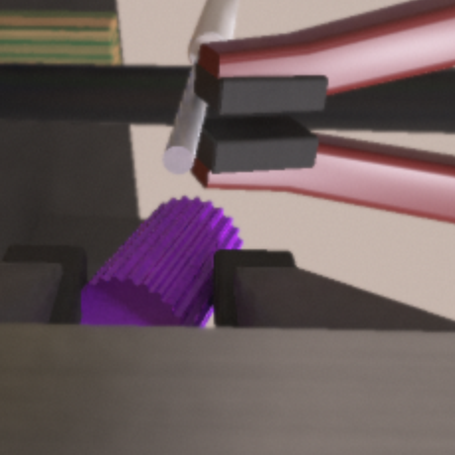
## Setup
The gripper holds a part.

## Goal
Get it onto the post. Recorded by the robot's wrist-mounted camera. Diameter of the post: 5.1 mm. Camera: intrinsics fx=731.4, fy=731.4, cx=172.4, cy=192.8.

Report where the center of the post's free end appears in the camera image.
(177, 160)

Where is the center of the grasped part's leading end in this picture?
(194, 242)

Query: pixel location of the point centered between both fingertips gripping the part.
(150, 271)

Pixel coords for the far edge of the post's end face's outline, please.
(174, 174)

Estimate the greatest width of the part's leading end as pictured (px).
95 px

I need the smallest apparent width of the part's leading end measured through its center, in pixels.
78 px

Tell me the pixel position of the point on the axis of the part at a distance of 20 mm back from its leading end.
(138, 318)

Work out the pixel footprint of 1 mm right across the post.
6.1

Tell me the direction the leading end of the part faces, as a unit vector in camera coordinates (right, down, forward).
[0.36, -0.40, 0.84]

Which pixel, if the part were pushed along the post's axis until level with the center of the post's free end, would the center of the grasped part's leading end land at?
(204, 185)

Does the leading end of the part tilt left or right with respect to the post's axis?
Right

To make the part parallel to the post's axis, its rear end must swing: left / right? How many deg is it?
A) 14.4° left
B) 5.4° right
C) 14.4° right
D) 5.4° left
C

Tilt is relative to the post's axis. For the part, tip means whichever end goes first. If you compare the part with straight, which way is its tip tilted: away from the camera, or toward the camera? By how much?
Toward the camera, 3.1 degrees

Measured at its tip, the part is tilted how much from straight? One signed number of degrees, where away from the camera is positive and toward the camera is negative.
-3.1°

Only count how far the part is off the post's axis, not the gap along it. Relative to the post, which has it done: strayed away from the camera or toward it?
away

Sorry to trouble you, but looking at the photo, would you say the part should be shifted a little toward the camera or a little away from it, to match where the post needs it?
toward

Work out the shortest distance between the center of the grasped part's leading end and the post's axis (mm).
6 mm
